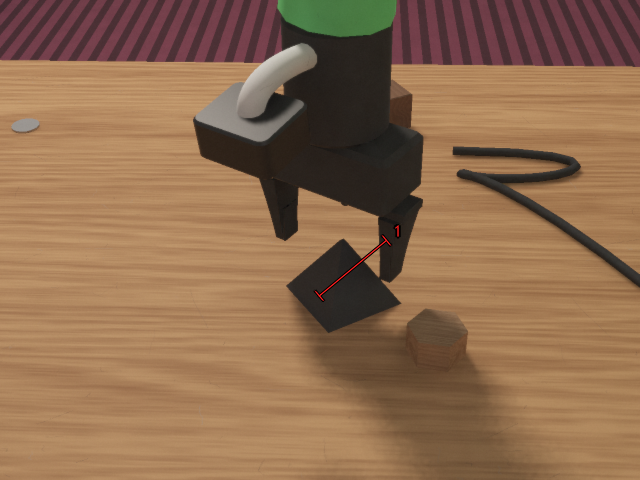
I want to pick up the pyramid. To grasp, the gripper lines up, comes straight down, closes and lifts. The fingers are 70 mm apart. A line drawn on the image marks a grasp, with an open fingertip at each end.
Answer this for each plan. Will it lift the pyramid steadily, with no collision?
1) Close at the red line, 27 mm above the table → No
